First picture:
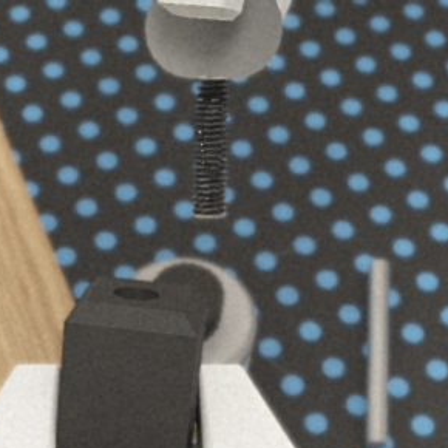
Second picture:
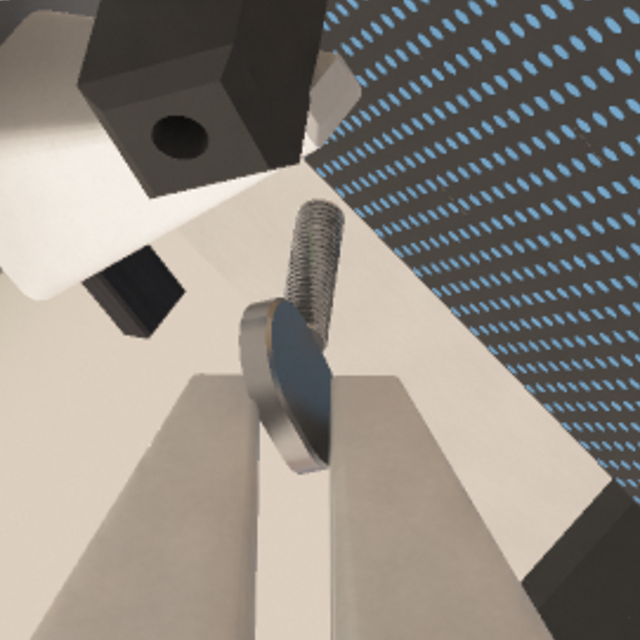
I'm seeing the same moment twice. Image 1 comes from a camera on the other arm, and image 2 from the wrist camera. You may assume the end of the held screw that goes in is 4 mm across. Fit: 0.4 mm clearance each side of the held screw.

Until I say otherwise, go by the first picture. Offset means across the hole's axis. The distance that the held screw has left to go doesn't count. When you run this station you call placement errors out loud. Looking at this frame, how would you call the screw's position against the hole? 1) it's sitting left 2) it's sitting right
2
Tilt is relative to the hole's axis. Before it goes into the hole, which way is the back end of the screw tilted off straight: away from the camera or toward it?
The back end is tilted 3° away from the camera.
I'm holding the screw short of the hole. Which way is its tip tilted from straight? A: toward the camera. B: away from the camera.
A
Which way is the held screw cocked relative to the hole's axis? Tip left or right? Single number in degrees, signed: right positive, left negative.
4
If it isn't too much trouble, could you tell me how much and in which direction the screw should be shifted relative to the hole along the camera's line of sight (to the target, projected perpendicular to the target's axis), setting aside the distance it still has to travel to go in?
11 mm toward the camera
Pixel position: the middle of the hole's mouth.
(136, 293)
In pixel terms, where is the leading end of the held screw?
(208, 215)
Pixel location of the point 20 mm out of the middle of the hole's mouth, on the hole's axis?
(152, 94)
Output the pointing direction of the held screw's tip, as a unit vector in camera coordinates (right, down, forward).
[-0.01, 0.94, 0.34]
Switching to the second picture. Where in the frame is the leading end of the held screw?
(321, 217)
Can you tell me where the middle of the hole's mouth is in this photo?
(180, 137)
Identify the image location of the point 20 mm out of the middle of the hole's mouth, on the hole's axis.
(139, 317)
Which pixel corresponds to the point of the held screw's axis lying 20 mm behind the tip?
(292, 392)
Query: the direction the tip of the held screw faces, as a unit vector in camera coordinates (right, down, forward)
[0.12, -0.75, 0.65]
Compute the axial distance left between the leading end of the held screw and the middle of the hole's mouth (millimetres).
7 mm
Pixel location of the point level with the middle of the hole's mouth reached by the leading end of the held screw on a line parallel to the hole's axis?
(329, 160)
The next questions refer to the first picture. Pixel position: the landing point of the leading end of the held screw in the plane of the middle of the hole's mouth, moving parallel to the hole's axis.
(202, 274)
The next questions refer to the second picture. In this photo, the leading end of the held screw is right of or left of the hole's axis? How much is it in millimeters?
Right, 13 mm
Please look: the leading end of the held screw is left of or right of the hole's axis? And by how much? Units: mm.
Right, 13 mm
